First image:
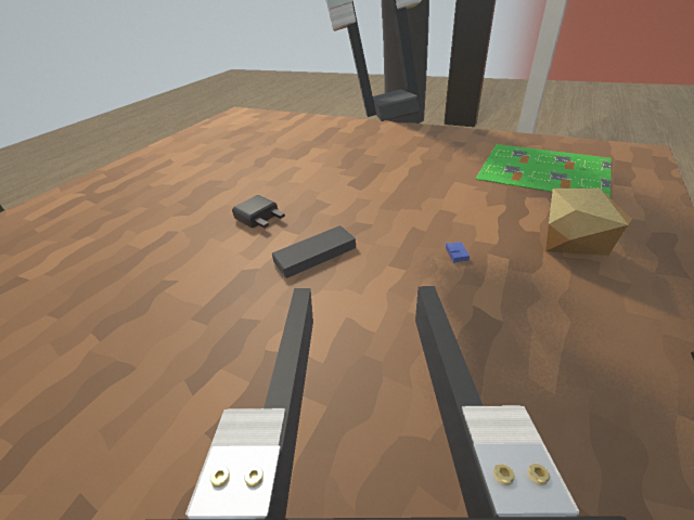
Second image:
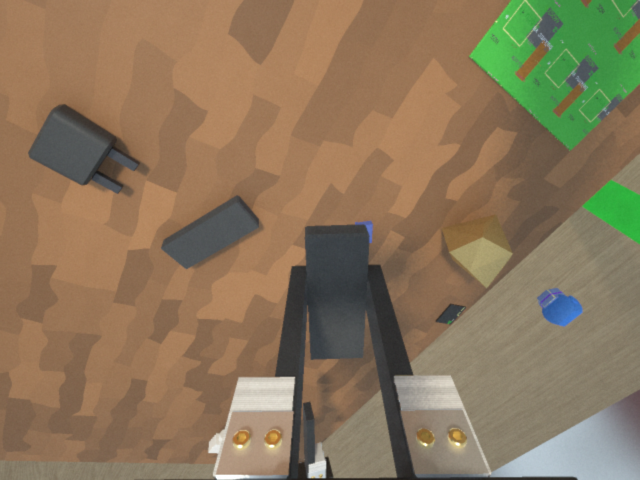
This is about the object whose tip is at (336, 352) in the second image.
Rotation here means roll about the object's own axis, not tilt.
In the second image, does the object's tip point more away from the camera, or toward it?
Away
